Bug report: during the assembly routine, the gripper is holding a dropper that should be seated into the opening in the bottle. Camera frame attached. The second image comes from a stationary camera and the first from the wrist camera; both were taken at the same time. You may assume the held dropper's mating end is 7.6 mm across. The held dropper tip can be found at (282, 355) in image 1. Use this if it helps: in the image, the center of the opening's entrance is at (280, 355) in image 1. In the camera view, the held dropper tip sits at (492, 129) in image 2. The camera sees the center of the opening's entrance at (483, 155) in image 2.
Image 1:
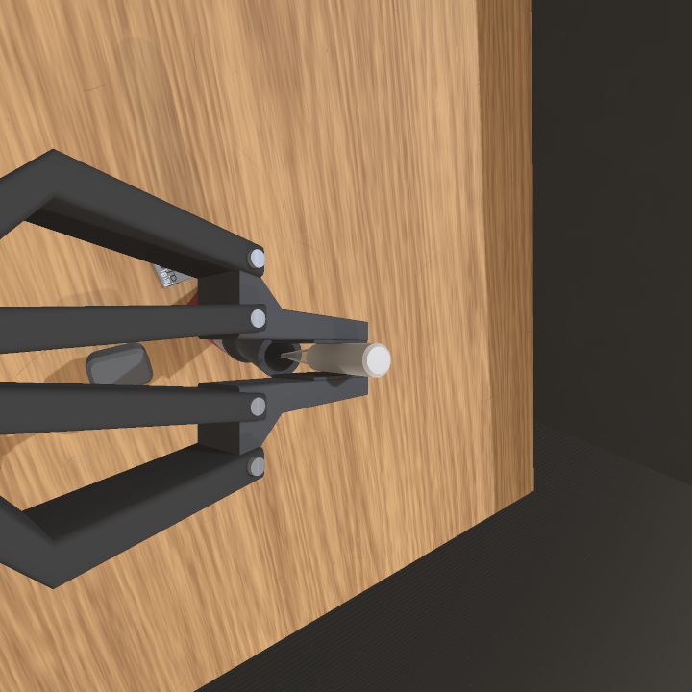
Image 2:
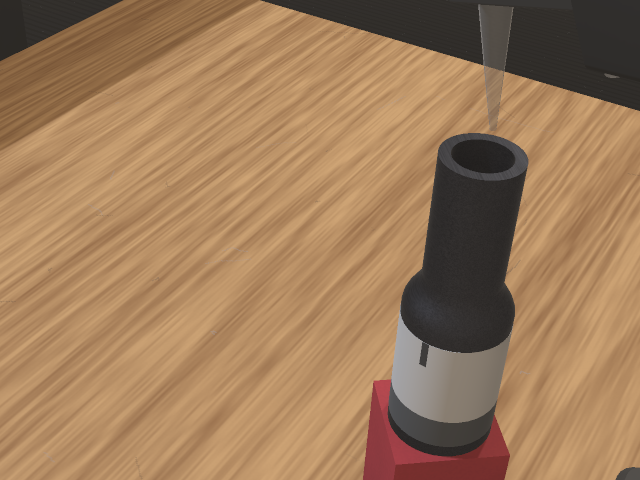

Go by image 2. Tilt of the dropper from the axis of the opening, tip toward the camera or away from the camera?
away
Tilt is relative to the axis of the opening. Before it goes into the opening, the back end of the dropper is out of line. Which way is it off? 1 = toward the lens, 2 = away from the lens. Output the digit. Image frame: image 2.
1
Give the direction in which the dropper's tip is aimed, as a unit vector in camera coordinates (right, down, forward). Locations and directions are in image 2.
[0.10, 0.70, 0.70]
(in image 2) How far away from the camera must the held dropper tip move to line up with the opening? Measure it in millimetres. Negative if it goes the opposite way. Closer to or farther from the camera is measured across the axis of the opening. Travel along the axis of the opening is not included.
3.6
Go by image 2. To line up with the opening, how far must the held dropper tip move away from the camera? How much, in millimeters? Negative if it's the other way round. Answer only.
3.6
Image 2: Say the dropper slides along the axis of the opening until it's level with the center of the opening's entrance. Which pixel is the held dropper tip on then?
(486, 164)
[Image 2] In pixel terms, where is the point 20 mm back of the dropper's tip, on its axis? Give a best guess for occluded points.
(494, 56)
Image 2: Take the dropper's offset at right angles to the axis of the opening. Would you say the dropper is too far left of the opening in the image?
No
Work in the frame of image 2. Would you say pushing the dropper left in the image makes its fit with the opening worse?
No
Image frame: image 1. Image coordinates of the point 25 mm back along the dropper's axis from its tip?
(305, 356)
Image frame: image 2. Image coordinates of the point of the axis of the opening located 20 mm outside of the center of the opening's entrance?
(495, 80)
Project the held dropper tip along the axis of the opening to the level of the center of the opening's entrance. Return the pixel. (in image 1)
(274, 350)
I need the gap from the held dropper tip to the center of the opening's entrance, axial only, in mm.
9.6
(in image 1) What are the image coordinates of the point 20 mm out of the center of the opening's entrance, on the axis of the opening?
(297, 366)
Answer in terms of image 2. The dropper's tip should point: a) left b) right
a
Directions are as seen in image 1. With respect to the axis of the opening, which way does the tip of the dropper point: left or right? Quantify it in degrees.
1 degree left
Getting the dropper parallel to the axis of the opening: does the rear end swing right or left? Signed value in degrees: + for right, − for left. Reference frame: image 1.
-1
